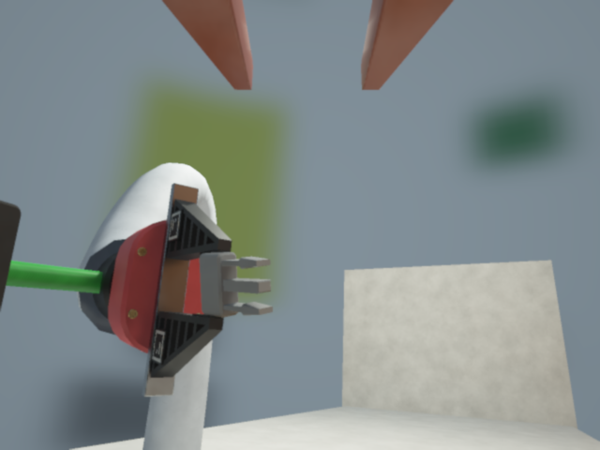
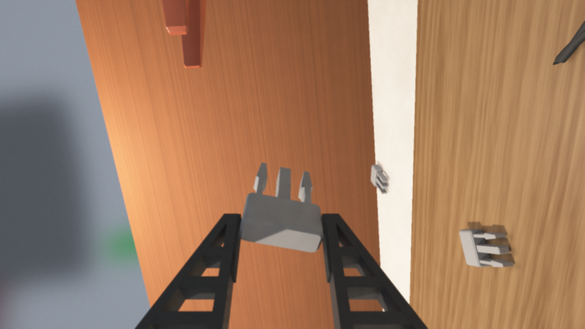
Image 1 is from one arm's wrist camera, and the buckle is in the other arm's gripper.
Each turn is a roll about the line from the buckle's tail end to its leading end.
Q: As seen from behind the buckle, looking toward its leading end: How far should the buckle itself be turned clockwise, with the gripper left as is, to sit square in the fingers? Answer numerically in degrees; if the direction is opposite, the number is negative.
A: -12

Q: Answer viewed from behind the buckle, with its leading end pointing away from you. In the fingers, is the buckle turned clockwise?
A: Yes

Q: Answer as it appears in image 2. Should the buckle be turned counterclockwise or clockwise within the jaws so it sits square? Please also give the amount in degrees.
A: Counterclockwise, 12 degrees

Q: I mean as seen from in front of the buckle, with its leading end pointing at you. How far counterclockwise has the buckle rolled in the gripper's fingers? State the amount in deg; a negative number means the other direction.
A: 12
